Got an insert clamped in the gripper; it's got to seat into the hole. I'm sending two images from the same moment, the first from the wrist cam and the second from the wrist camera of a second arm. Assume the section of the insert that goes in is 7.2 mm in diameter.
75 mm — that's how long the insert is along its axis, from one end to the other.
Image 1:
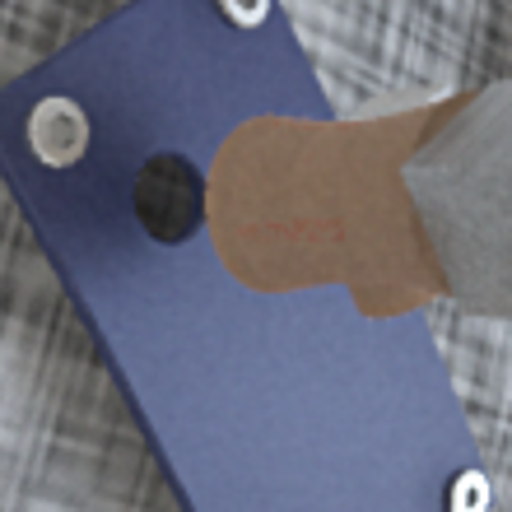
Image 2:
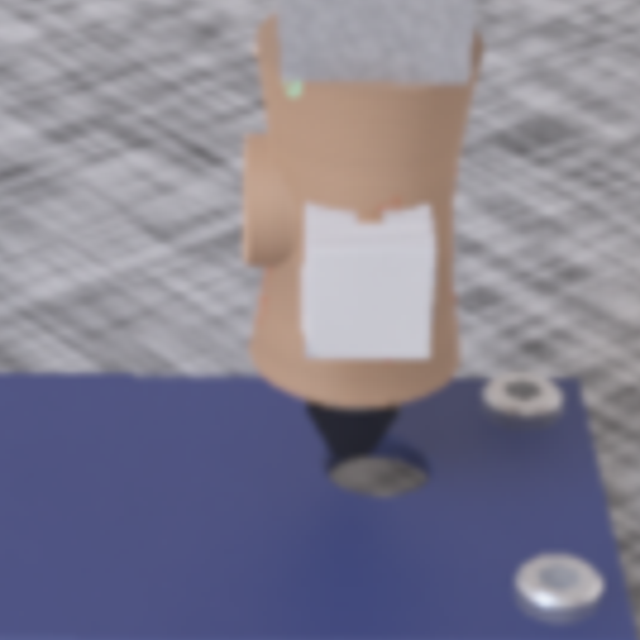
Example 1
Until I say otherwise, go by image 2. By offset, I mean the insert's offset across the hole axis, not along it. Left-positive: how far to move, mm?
-2.2 mm

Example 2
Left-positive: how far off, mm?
2.2 mm

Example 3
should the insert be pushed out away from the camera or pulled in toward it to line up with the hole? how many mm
pushed out away from the camera, 2.4 mm
